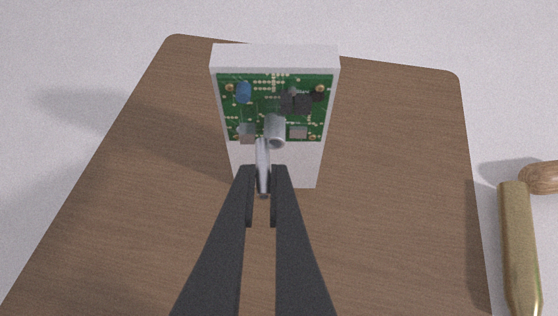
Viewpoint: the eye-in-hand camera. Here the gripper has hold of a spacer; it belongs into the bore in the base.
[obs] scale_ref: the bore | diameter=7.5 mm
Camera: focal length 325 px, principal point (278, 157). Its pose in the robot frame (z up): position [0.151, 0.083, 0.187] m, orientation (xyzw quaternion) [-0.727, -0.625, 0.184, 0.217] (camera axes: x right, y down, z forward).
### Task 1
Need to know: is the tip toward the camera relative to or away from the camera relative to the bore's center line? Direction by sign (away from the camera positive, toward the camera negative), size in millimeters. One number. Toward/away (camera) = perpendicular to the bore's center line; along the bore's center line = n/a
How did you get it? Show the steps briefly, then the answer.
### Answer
Tip at (262, 141), bore at (274, 144)
Gap along the axis ≈ 2.1 mm
Pushed straight in, it lands at (262, 138)
Its miss has a component of 5.5 px toward the camera
Scale that way ≈ 1.23 px/mm
Offset = 5.5 / 1.23 = 4.5 mm
Answer: -4.5
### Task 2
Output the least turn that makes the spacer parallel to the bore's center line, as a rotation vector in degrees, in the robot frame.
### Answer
[0, 2, -4]
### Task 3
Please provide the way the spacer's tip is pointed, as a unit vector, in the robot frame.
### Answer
[-0.99, 0.10, -0.03]
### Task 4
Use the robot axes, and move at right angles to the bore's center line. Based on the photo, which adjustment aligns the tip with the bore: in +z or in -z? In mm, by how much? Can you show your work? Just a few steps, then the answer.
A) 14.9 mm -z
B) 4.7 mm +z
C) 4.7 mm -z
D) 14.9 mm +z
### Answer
Move right ≈ 5.7 mm, along [0.16, 0.99, -0.04]
Move away from the camera ≈ 4.5 mm, along [-0.01, -0.04, -1.00]
z: 5.7 × -0.04 + 4.5 × -1.0 = -4.7 mm
Answer: C
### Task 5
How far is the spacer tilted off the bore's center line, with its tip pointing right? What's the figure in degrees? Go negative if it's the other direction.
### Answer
-4
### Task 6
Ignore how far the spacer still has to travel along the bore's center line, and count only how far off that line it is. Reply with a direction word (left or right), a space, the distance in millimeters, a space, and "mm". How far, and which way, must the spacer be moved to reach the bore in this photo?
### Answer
right 5.7 mm
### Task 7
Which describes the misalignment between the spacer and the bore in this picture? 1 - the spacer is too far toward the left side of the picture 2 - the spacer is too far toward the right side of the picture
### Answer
1
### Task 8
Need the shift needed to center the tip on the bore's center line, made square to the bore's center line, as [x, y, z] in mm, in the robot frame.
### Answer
[0.9, 5.5, -4.7]
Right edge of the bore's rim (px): (281, 144)
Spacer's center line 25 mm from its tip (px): (263, 188)
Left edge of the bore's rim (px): (266, 143)
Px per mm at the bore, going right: 2.1
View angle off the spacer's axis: 52 degrees
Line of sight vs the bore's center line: 55 degrees
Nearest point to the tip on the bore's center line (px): (274, 147)
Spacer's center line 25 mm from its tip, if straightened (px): (260, 189)
